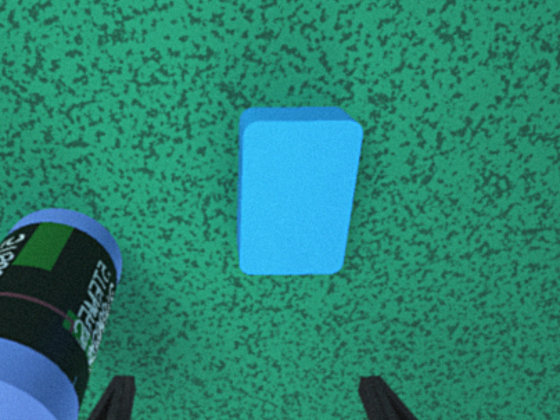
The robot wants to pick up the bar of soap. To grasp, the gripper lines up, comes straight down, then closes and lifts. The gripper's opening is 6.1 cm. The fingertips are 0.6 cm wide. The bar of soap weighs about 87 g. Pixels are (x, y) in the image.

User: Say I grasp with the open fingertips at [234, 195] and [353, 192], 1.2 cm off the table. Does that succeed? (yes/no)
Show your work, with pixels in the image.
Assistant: Way in: clear.
The fingers overlap it by 1.2 cm from their tips.
Width at the pads: 5.3 cm
Once gripped, the pads press on it head-on.
Weight: about 87 g
Center of mass: [292, 193], 0.1 cm horizontally from the middle of where it's gripped
The pads can hold that.
Answer: yes
